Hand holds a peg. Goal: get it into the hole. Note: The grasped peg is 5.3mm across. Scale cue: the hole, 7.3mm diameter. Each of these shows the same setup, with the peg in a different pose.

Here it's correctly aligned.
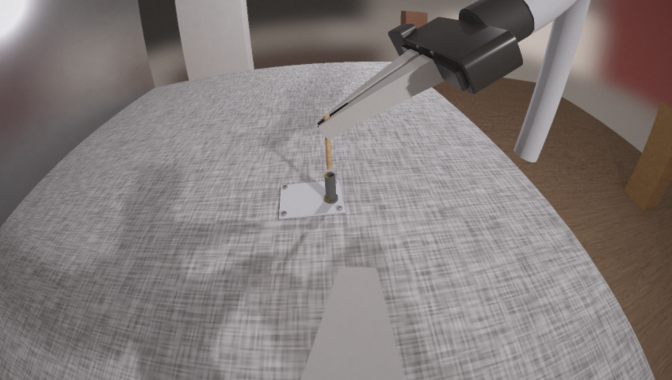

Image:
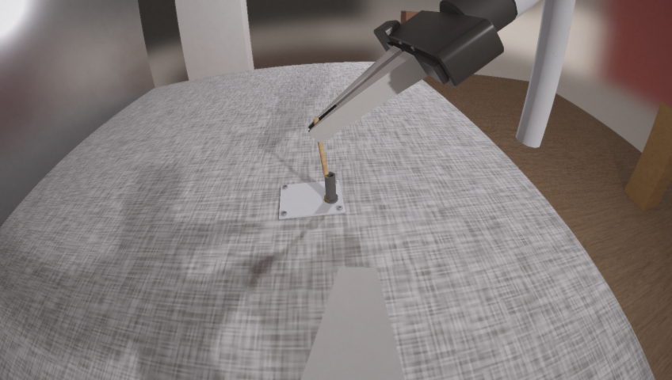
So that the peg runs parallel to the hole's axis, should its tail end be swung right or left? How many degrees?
Right, 6.3 deg
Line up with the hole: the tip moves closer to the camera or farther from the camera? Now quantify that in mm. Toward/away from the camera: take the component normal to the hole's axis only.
Farther, 3 mm
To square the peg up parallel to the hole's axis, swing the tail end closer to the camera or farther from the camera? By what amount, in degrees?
Closer, 10.3 deg
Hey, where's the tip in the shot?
(325, 173)
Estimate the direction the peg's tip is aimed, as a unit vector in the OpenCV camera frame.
[0.15, 0.88, 0.45]
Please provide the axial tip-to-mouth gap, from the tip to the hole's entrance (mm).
4 mm

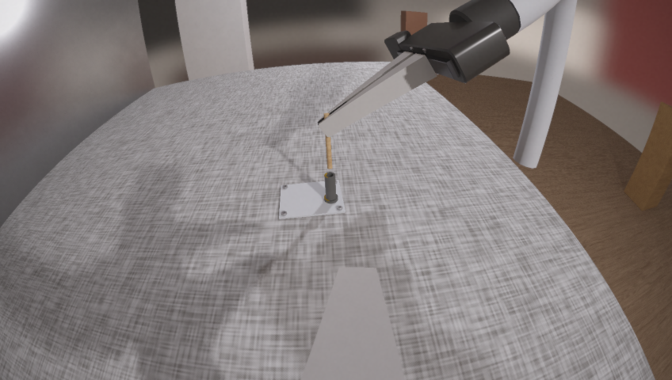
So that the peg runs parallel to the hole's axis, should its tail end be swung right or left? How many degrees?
Right, 0.5 deg
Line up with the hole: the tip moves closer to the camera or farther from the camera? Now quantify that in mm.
Closer, 4 mm
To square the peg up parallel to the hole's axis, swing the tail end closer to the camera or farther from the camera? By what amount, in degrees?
Closer, 6.0 deg
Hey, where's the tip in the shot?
(329, 167)
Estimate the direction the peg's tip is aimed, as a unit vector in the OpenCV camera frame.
[0.05, 0.85, 0.52]
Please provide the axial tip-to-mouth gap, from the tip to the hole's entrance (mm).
6 mm

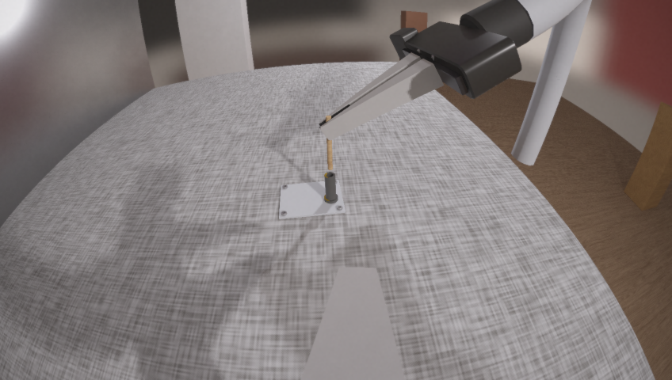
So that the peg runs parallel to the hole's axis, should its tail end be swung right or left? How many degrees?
Left, 1.0 deg
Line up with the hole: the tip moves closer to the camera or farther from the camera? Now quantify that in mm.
Closer, 4 mm
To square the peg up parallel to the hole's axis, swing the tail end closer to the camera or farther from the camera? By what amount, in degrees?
0.0 deg
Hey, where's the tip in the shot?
(330, 168)
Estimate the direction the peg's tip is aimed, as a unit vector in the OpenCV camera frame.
[0.02, 0.80, 0.60]
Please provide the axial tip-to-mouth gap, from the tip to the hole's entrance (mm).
5 mm

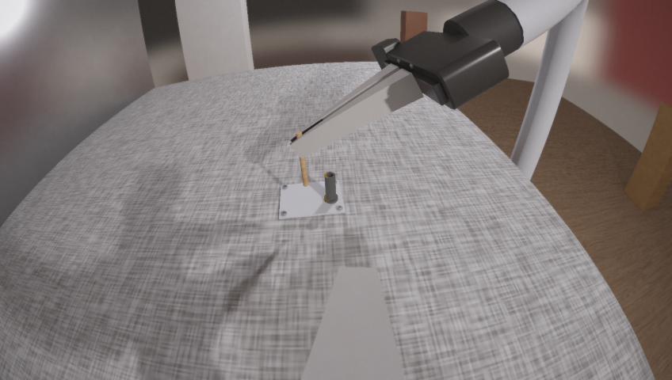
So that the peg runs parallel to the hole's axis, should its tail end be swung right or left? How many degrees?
Right, 0.8 deg
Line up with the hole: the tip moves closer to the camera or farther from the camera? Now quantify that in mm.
Farther, 16 mm
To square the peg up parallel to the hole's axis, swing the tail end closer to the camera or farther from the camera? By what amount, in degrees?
Farther, 2.5 deg
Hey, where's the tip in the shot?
(305, 184)
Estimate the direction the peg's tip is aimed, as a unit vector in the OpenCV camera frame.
[0.04, 0.77, 0.64]
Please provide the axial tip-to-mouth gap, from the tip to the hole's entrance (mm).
1 mm

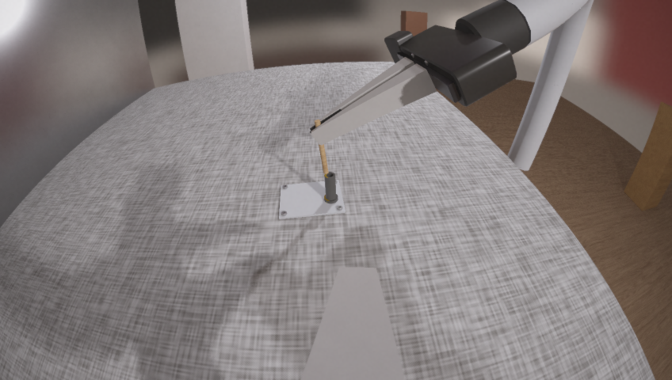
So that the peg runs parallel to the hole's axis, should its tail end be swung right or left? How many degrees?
Right, 5.0 deg
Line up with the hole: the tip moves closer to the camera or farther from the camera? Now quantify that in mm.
0 mm
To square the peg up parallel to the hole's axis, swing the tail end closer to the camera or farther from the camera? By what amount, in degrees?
Farther, 0.1 deg
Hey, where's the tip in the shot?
(326, 172)
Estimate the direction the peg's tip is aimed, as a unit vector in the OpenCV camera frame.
[0.12, 0.79, 0.61]
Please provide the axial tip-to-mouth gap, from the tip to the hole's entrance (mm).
3 mm

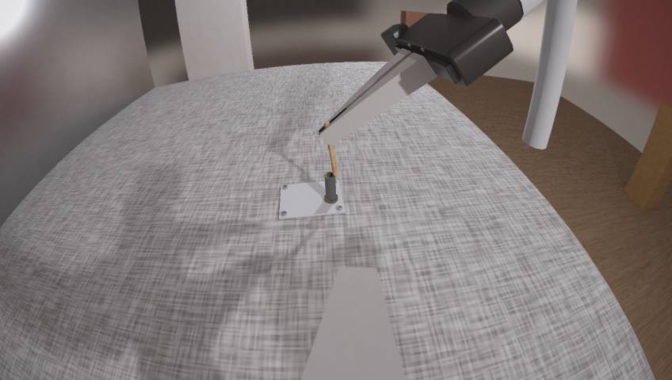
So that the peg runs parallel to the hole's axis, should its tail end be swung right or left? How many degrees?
Right, 6.0 deg
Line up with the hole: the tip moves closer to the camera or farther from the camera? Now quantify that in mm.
0 mm
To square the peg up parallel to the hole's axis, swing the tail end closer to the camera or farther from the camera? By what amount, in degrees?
Closer, 1.6 deg
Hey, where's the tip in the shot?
(335, 174)
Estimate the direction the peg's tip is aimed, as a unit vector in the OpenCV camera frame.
[0.14, 0.80, 0.58]
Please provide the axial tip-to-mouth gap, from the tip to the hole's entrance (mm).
0 mm

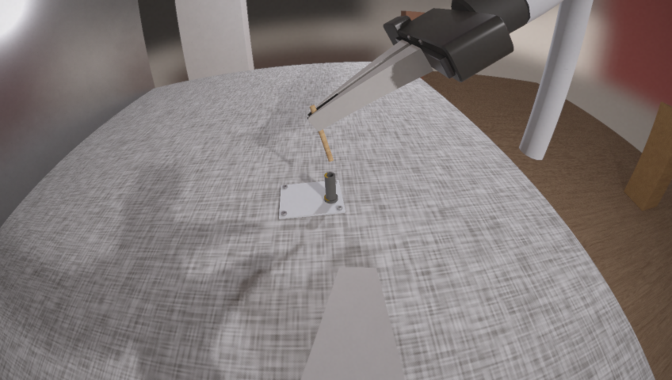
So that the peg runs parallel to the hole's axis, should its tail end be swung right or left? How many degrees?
Right, 14.9 deg
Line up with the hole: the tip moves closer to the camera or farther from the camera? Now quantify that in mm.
Farther, 1 mm
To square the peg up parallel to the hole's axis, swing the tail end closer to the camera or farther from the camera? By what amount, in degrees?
Closer, 8.2 deg
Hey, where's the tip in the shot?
(331, 160)
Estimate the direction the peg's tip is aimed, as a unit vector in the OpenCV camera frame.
[0.29, 0.83, 0.47]
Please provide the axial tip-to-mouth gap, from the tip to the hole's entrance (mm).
19 mm
